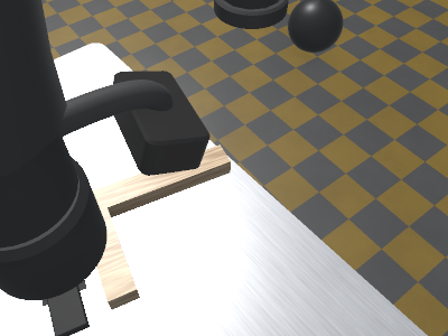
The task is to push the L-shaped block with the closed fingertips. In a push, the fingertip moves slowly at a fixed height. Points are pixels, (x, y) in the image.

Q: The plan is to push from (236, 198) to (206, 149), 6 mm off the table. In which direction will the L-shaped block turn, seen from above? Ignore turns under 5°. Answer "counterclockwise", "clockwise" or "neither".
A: counterclockwise
